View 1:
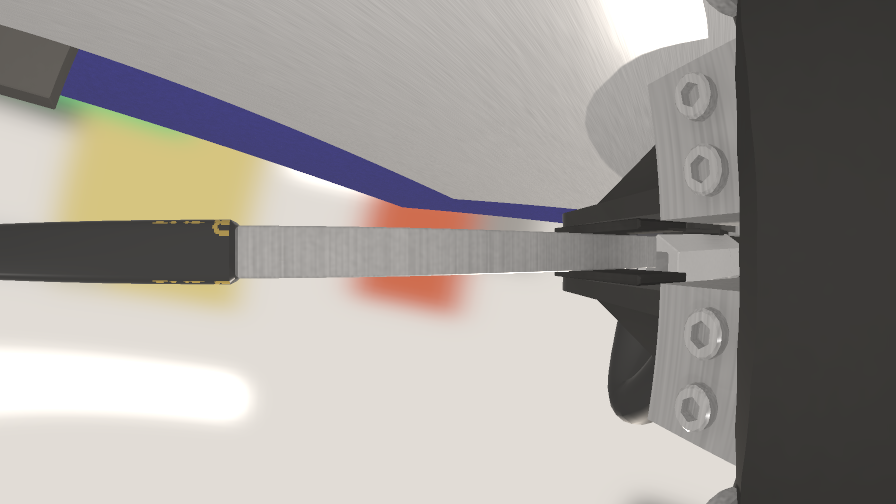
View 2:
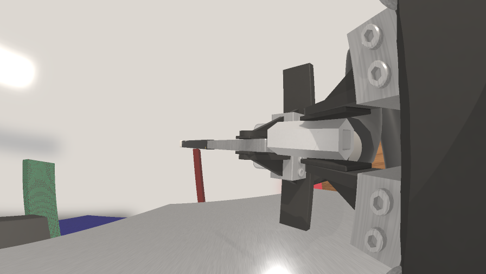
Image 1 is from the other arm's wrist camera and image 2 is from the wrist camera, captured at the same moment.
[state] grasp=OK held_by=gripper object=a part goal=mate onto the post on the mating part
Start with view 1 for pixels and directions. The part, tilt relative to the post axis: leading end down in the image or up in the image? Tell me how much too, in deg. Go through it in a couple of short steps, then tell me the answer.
Leading end at [656, 266]
30 mm back along its center line: [720, 260]
If it were straight, that would be at [712, 263]
The difference has a component of 3.4 px up in the image
At about 3.58 px/mm, that's 3.4 / 3.58 = 0.9 mm
Its rear end leans asin(0.9 / 30) = 2° that way, so its leading end points down in the image
Answer: down, 2°
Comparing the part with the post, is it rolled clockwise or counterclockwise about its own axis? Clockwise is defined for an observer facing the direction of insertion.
counterclockwise
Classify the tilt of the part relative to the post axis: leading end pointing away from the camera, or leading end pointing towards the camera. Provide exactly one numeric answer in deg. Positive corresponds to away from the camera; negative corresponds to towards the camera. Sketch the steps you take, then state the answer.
Leading end at [656, 266]
30 mm back along its center line: [720, 260]
If it were straight, that would be at [712, 263]
The difference has a component of 7.5 px towards the camera
At about 2.96 px/mm, that's 7.5 / 2.96 = 2.5 mm
Its rear end leans asin(2.5 / 30) = 5° that way, so its leading end points away from the camera
Answer: 5
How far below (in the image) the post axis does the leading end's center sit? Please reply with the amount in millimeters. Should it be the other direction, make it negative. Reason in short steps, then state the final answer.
Leading end at [656, 266], post at [645, 251]
Gap along the axis ≈ 5.7 mm
Pushed straight on, it lands at [642, 267]
Its miss has a component of 15.0 px down in the image
Scale that way ≈ 4.69 px/mm
Offset = 15.0 / 4.69 = 3.2 mm
Answer: 3.2
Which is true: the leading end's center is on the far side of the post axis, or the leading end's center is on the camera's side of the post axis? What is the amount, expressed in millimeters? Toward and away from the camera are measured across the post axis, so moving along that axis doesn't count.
far side, 1.1 mm
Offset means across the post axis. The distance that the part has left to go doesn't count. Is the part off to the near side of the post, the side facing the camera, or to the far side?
far
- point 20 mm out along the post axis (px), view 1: [690, 251]
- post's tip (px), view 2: [270, 145]
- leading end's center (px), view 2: [277, 138]
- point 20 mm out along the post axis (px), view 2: [302, 145]
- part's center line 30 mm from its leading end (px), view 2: [337, 139]
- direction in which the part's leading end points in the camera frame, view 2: [-0.58, -0.01, 0.81]
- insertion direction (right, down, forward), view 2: [-0.51, 0.03, 0.86]
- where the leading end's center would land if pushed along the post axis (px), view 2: [269, 138]
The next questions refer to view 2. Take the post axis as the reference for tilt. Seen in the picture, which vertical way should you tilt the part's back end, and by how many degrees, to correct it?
Up, 2°
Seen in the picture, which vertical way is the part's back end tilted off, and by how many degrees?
Down, 2°
